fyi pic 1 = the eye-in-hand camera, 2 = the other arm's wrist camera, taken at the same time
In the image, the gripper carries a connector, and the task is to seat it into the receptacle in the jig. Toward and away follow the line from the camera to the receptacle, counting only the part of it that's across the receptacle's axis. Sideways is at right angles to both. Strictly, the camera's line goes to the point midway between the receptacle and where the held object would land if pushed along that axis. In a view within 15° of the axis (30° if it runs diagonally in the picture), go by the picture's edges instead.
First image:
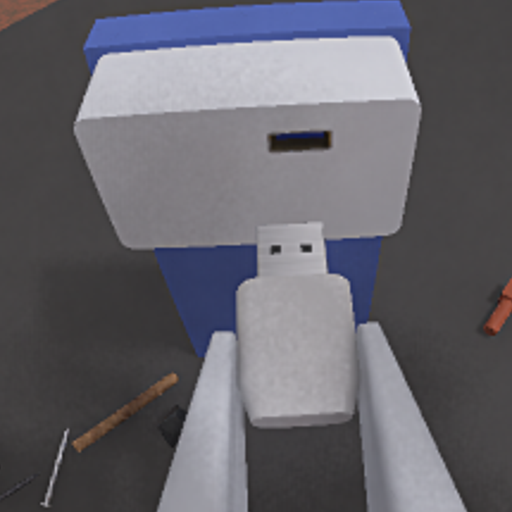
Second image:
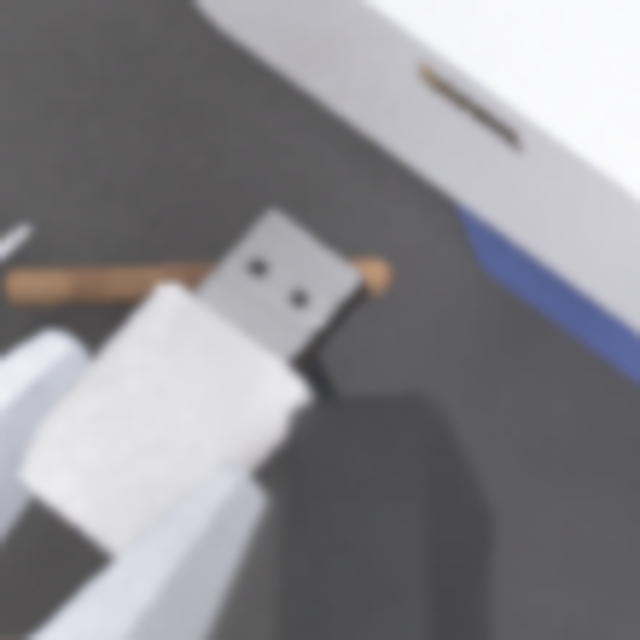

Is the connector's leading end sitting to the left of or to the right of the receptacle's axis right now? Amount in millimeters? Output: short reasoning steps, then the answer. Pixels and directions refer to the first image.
Tip at x=289, y=230, receptacle at x=300, y=141
Gap along the axis ≈ 19.8 mm
Pushed straight in, it lands at x=285, y=154
Its miss has a component of 15.7 px to the left
Scale that way ≈ 4.87 px/mm
Offset = 15.7 / 4.87 = 3.2 mm
Final answer: 3.2 mm left
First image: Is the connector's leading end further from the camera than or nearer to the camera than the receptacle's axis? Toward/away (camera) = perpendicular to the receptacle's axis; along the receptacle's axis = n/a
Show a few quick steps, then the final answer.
The first image: tip at x=289, y=230, receptacle at x=300, y=141
The second image: tip at x=321, y=249, receptacle at x=470, y=107
Let g be the gap along the axis, d the offset away from the first image's camera, and s the offset to the right in the first image
s ≈ -3.2 mm
In the first image it looks 16.1 mm out along the axis: 0.69 g + 0.73 d + 0.02 s = 16.1
In the second image it looks 20.3 mm out along the axis: 0.97 g + 0.22 d - 0.1 s = 20.3
Solving: g = 19.8 mm, d = 3.4 mm
Final answer: further
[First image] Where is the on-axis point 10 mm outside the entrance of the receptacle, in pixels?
x=303, y=177
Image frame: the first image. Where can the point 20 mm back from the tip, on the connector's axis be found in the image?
x=295, y=328
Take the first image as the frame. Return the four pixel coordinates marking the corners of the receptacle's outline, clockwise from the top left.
x=269, y=134, x=330, y=130, x=330, y=148, x=270, y=151
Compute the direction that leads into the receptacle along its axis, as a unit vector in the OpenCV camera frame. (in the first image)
[-0.06, -0.71, 0.70]
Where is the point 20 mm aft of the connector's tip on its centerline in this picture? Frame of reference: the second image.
x=186, y=400
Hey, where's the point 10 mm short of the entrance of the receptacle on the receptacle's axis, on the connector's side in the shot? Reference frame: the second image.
x=404, y=180
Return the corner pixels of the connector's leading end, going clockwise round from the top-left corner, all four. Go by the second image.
x=271, y=206, x=363, y=275, x=372, y=292, x=281, y=225
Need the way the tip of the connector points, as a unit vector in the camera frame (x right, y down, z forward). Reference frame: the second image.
[0.60, -0.76, 0.25]
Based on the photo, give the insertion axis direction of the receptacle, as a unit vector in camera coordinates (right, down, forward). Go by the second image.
[0.60, -0.76, 0.25]
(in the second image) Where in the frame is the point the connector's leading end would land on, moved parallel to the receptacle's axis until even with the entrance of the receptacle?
x=451, y=105
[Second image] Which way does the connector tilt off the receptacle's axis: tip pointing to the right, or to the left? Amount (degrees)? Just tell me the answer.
0 degrees
